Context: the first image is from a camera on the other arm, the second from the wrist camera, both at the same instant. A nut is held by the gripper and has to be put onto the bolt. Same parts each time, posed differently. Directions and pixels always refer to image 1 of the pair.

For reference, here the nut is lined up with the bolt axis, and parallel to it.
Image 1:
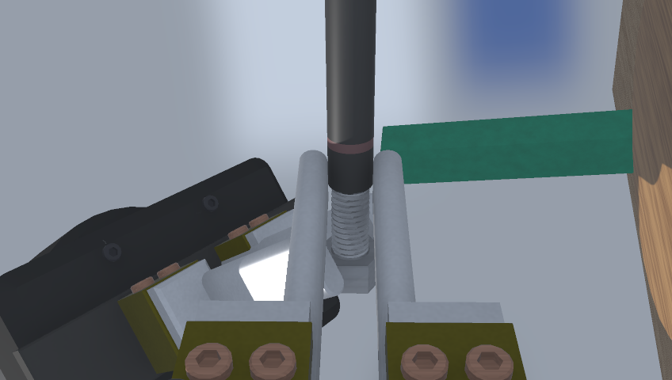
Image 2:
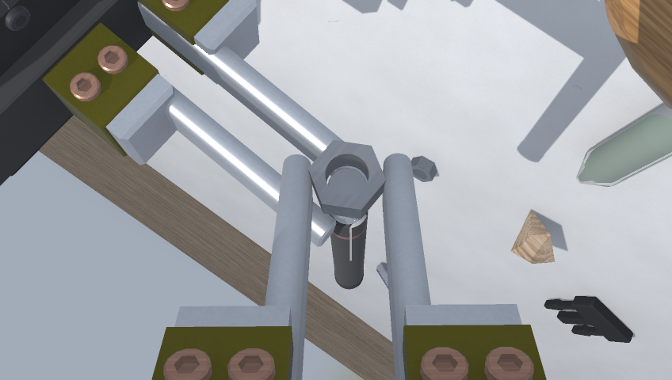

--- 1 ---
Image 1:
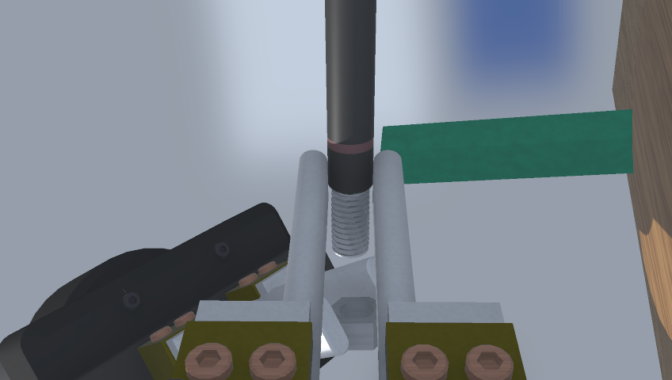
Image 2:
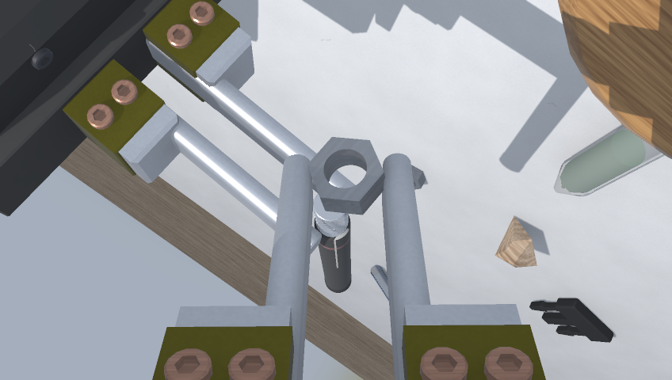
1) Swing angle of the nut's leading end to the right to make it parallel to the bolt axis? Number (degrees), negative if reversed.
1
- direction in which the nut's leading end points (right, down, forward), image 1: [-0.03, -0.94, -0.34]
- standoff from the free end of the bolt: 19.9 mm

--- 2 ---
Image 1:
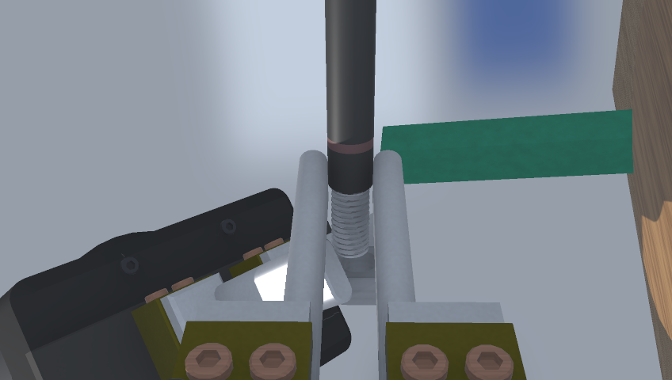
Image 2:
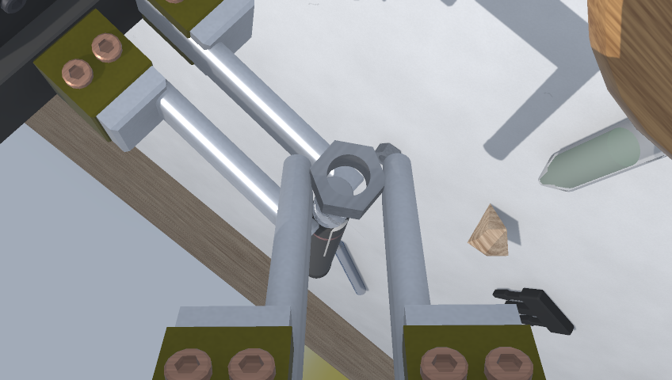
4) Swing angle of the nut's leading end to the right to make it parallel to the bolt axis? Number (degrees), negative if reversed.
2
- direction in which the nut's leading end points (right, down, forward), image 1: [-0.04, -0.88, -0.47]
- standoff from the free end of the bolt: 3.9 mm

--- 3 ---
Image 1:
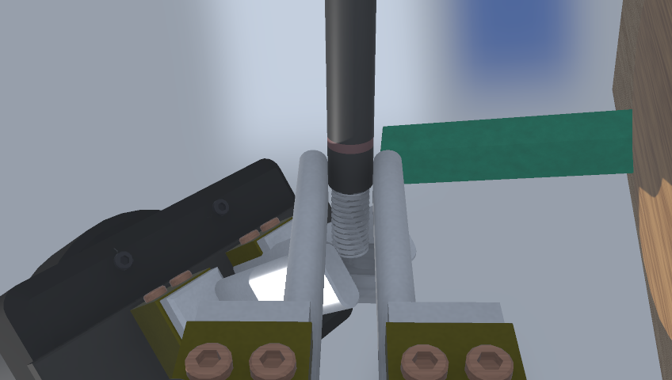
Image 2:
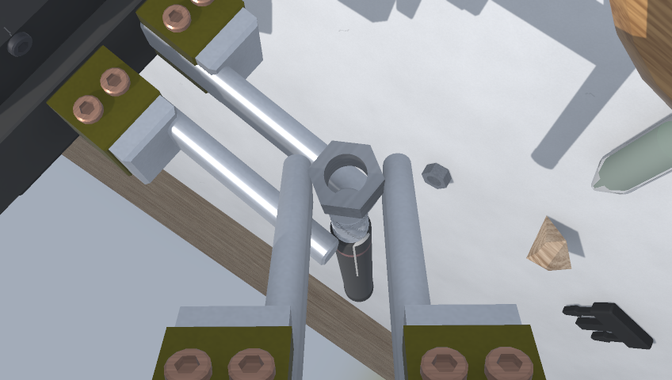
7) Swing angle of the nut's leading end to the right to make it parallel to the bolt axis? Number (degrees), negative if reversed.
-2
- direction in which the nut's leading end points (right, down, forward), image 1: [0.02, -0.89, -0.46]
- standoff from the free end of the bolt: 0.9 mm

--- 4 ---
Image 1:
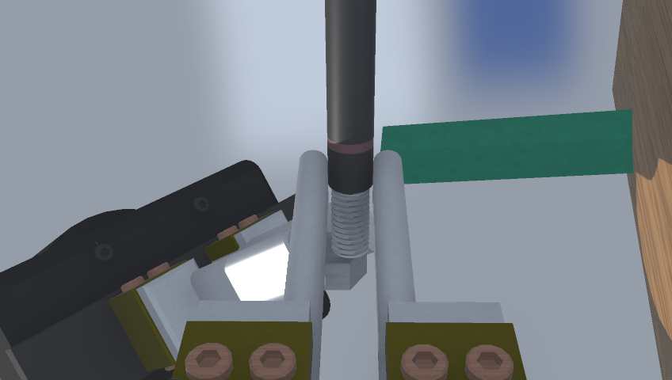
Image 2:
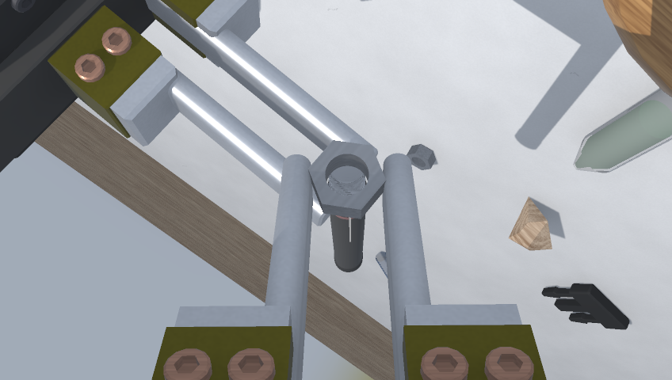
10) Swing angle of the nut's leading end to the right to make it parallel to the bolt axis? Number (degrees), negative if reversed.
0
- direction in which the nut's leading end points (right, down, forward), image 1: [-0.01, -0.87, -0.49]
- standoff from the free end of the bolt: 1.8 mm

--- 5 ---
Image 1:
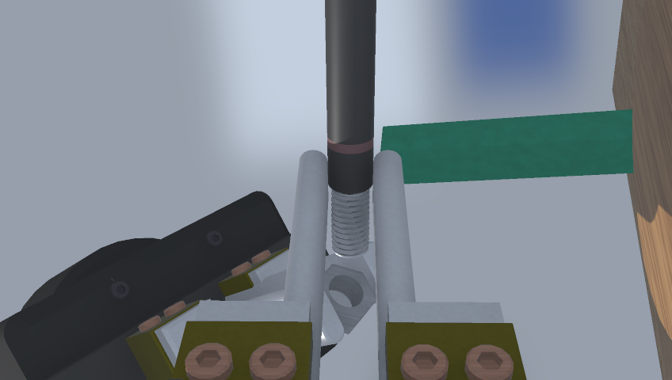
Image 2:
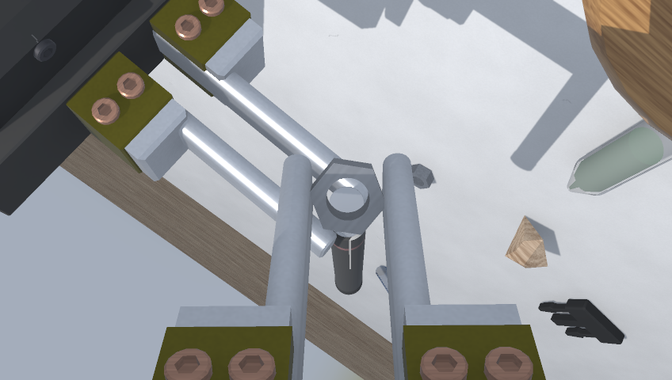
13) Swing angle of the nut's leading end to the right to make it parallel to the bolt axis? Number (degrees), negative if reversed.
-21
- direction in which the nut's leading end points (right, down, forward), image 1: [0.35, -0.60, -0.72]
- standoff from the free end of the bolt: 11.9 mm
